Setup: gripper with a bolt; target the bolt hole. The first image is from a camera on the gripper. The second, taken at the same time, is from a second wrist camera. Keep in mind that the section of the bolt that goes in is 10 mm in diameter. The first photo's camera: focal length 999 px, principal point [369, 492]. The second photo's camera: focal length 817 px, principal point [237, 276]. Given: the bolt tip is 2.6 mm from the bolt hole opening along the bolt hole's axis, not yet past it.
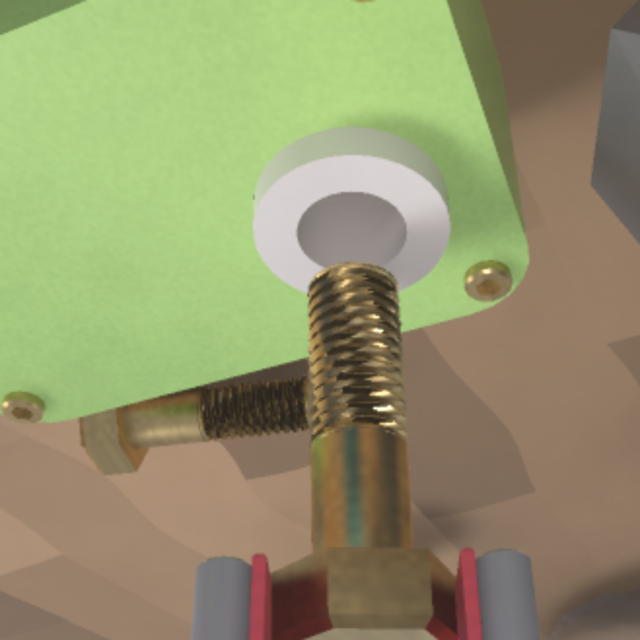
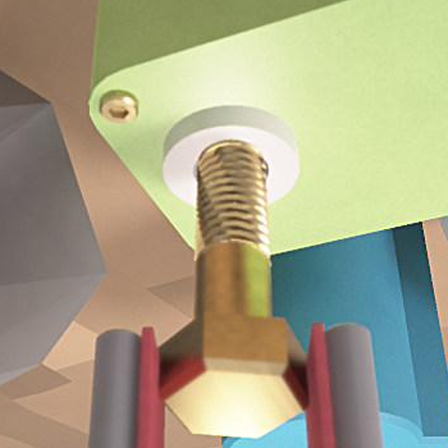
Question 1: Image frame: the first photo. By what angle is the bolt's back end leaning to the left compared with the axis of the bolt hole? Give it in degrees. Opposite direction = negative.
-1
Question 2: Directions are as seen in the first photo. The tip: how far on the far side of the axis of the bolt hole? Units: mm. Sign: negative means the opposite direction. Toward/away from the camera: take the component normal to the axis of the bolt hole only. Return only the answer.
5
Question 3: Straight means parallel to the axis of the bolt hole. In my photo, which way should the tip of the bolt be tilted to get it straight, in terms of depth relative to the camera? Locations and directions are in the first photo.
Away from the camera
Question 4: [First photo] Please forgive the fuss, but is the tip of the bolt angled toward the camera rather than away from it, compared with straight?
Yes
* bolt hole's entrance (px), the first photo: [351, 234]
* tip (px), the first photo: [353, 287]
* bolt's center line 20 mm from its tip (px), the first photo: [359, 455]
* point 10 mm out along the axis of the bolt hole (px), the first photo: [353, 307]
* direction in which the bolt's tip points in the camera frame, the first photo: [-0.04, -0.92, 0.39]
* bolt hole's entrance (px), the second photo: [231, 172]
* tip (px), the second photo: [231, 163]
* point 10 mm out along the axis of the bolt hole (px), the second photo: [232, 227]
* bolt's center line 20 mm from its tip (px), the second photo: [232, 271]
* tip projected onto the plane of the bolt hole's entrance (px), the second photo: [230, 149]
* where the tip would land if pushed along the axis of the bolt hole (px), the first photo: [352, 269]
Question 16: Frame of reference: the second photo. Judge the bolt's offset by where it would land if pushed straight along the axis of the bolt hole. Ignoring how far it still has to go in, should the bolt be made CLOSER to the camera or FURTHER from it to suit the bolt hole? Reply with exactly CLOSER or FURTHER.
FURTHER
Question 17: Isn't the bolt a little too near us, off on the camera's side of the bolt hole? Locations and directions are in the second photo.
Yes
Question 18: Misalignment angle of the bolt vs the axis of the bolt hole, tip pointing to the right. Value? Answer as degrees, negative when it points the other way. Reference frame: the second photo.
1
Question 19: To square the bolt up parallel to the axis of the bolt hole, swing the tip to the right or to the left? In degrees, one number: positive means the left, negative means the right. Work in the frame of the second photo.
1
